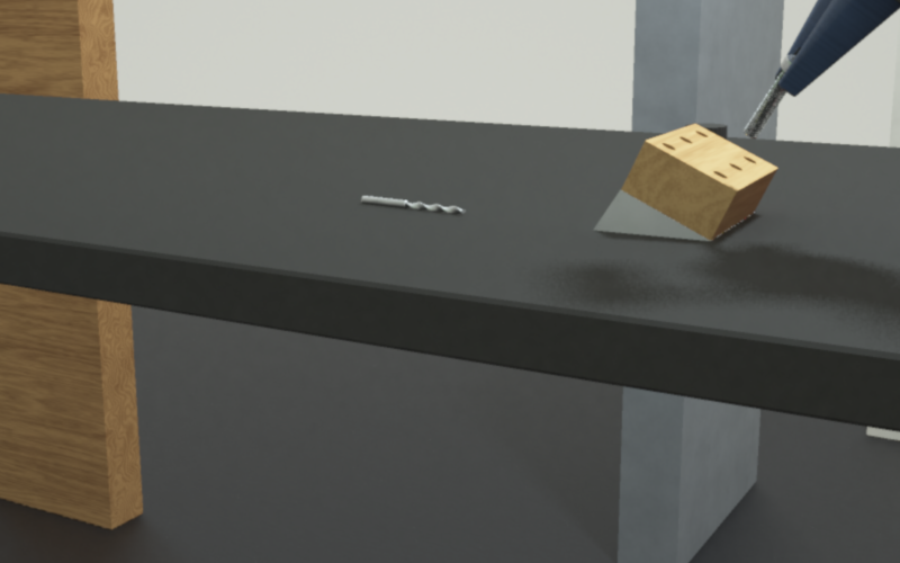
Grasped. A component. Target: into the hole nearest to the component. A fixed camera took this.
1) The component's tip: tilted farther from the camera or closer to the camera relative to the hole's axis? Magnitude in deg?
farther, 16 degrees

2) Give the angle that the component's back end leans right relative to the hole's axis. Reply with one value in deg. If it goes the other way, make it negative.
5
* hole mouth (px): [720, 174]
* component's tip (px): [750, 134]
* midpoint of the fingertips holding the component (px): [784, 87]
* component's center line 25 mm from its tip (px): [774, 96]
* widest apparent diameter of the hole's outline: 16 px
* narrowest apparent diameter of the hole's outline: 4 px
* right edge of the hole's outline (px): [727, 178]
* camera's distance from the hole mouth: 67.6 cm
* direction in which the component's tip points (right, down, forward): [-0.34, 0.69, 0.63]
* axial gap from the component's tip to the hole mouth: 27.4 mm
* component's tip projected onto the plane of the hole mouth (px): [726, 179]
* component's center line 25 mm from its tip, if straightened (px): [773, 90]
